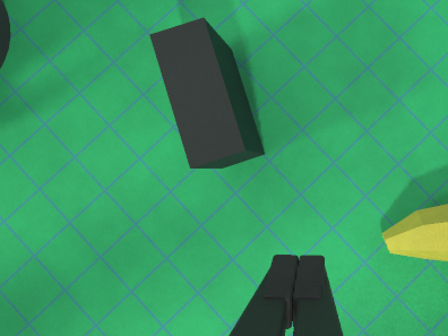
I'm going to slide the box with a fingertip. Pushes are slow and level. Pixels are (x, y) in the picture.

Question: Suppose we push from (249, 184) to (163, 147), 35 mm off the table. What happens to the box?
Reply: It slides, and turns clockwise by about 35° (seen from above).
